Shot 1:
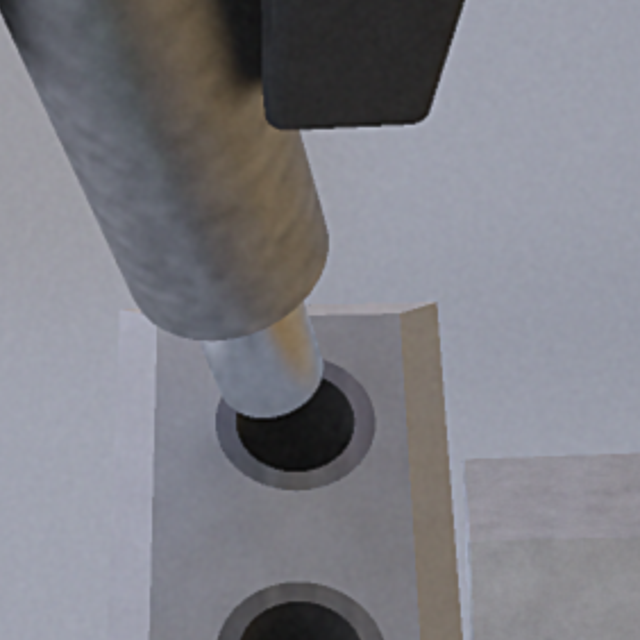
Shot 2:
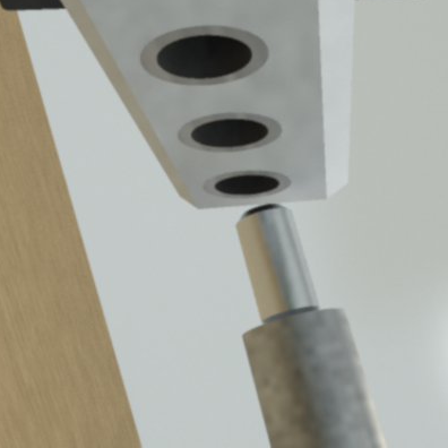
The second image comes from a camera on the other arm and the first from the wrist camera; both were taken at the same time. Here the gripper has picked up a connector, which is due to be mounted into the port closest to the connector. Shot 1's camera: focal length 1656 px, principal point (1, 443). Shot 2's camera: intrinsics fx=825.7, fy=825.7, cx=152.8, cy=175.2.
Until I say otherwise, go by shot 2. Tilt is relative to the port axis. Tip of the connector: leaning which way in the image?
Left
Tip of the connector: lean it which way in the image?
Right
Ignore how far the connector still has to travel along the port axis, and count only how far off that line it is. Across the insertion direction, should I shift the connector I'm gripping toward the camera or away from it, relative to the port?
I should shift it toward the camera.
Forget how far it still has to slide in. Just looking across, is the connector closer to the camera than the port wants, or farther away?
farther away
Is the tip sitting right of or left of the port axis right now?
Right
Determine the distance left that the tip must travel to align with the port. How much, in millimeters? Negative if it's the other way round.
+1.2
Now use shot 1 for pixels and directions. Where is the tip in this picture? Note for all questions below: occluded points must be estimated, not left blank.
(272, 380)
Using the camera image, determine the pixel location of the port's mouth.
(294, 421)
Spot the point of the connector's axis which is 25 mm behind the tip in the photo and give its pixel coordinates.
(149, 48)
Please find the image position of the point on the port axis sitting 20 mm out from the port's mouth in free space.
(302, 179)
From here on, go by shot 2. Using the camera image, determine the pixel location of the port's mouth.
(246, 184)
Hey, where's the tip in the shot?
(261, 211)
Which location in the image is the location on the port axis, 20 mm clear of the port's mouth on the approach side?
(259, 402)
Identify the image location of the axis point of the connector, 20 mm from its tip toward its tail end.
(321, 424)
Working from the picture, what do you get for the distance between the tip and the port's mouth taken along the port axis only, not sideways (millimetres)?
2.4 mm
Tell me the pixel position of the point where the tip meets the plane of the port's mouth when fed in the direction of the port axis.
(259, 187)
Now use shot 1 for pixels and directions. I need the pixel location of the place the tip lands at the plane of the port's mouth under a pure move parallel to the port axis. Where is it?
(272, 404)
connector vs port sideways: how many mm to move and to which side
1.2 mm, right
